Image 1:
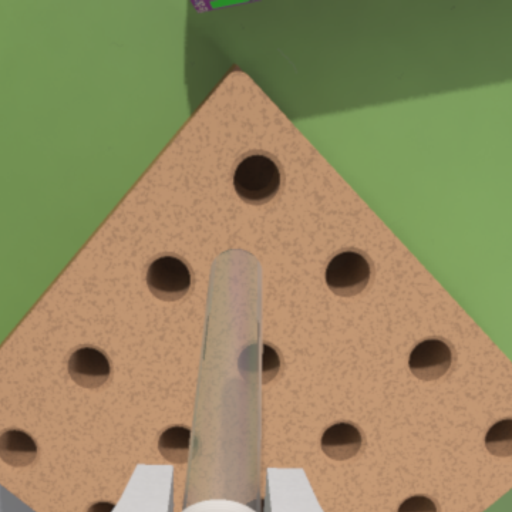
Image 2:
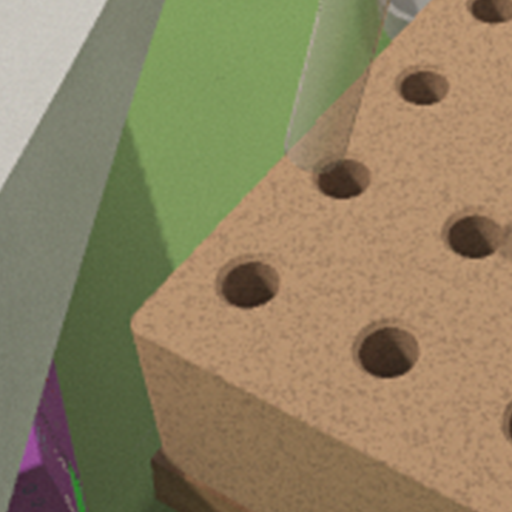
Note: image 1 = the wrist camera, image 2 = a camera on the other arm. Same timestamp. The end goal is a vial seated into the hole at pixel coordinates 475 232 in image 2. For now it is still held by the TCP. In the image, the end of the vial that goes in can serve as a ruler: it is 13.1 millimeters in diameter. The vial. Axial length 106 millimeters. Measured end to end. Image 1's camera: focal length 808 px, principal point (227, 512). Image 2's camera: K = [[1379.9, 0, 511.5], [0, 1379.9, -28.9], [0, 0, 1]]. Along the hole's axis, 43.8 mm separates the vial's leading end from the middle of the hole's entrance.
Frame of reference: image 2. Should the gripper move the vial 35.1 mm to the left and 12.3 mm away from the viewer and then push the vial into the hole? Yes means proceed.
No. That move goes the wrong way. Swing the vial's tail end 15.4° to the left, pivoting on its tip. Move the vial 35.1 mm to the right and 12.3 mm away from the viewer. Then push it straight in.
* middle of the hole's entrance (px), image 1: (258, 365)
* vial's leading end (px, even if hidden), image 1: (236, 272)
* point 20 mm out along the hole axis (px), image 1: (260, 385)
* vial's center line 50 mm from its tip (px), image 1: (229, 384)
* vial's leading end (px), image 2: (314, 152)
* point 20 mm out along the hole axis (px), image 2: (474, 175)
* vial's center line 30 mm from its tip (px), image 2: (342, 47)
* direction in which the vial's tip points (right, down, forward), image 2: [-0.27, 0.78, 0.57]
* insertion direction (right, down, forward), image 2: [-0.01, 0.78, 0.62]
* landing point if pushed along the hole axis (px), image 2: (329, 285)
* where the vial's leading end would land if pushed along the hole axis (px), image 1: (236, 245)
